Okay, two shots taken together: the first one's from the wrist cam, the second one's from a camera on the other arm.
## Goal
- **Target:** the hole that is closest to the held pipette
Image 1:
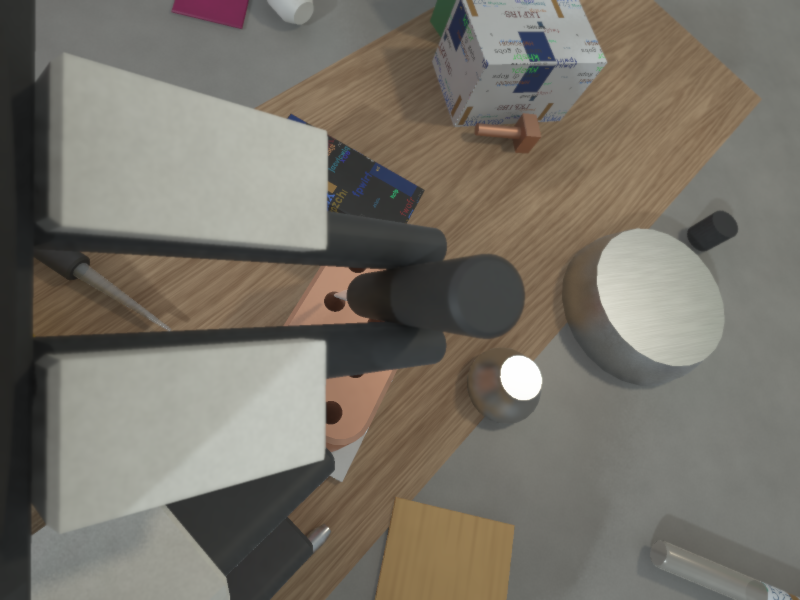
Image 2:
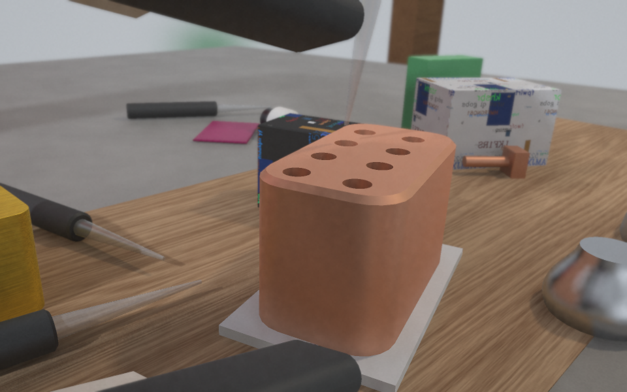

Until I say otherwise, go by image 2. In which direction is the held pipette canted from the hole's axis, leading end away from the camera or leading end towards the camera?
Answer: Away
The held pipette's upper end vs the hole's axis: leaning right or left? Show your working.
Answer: Leading end at (346, 124)
30 mm back along its center line: (361, 43)
If it were straight, that would be at (351, 34)
The difference has a component of 10.4 px right
At about 3.16 px/mm, that's 10.4 / 3.16 = 3.3 mm
Its upper end leans asin(3.3 / 30) = 6° that way, so its leading end points left
Answer: Right
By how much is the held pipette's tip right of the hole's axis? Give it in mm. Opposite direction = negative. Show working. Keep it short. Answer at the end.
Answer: Leading end at (346, 124), hole at (346, 143)
Gap along the axis ≈ 6.5 mm
Pushed straight in, it lands at (344, 143)
Its miss has a component of 1.2 px left
Scale that way ≈ 2.86 px/mm
Offset = 1.2 / 2.86 = 0.4 mm
Answer: -0.4
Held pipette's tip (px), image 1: (335, 295)
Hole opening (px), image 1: (334, 301)
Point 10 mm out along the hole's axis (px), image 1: (338, 292)
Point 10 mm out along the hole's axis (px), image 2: (347, 115)
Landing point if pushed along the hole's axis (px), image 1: (333, 301)
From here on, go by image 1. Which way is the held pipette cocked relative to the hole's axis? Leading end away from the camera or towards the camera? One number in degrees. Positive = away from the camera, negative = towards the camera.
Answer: +18
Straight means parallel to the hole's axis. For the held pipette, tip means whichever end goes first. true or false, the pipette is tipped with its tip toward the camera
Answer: false
